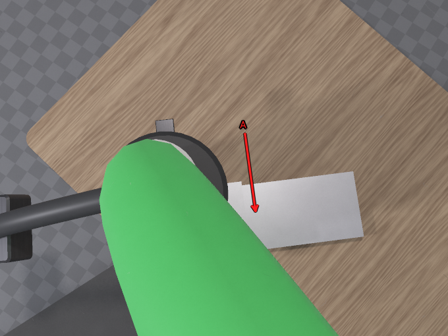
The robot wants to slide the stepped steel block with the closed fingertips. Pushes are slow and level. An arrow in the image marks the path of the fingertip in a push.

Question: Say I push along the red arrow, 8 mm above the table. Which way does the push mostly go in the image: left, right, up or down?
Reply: down

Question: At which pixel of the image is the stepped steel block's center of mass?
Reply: [258, 216]

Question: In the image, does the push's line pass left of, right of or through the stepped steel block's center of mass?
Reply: Through it

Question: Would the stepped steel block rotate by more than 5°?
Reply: No
